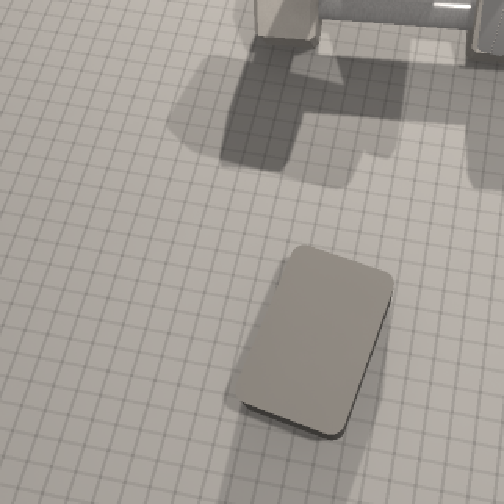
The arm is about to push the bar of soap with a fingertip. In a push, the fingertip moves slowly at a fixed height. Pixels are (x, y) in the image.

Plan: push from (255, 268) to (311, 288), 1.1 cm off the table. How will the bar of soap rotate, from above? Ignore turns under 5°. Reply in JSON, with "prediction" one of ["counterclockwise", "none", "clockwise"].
{"prediction": "clockwise"}
